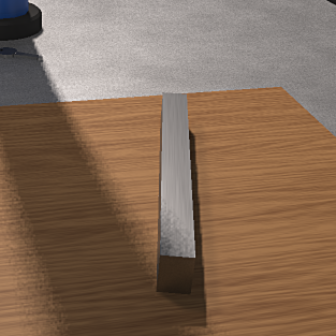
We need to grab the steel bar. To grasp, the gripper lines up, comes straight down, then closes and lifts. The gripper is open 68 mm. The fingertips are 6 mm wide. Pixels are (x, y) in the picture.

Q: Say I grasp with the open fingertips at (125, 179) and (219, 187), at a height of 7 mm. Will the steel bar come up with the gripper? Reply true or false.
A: true
